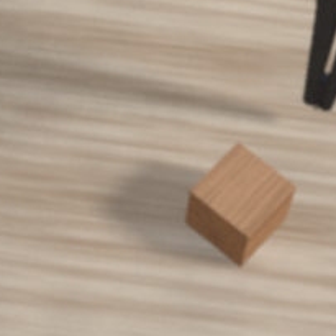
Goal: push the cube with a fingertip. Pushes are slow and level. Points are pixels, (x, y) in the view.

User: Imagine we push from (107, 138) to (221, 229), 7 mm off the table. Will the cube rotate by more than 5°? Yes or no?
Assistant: Yes
